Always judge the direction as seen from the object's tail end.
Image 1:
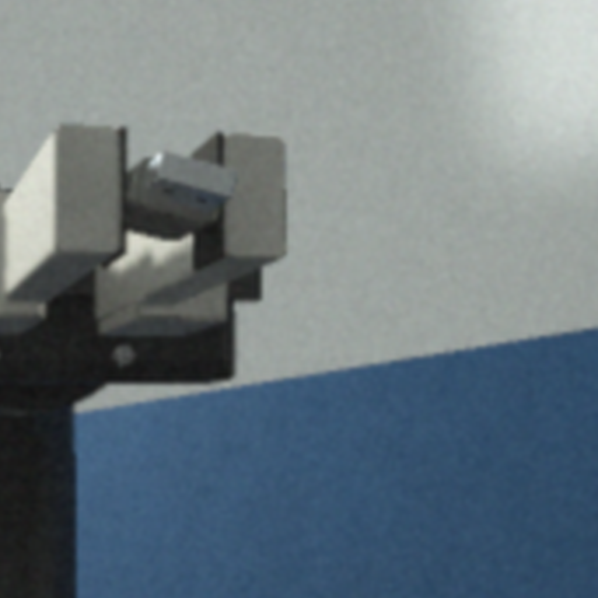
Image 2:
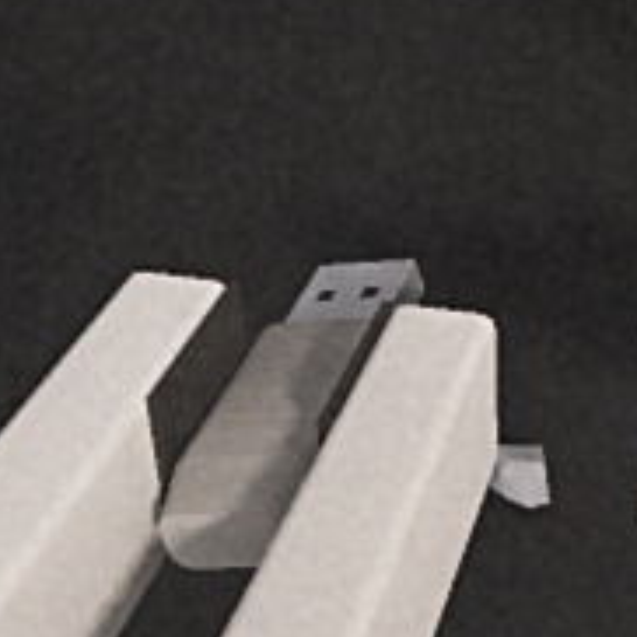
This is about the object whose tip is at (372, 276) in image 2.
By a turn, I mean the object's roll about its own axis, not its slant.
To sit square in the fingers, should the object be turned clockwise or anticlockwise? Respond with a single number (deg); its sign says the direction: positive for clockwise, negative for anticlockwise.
13
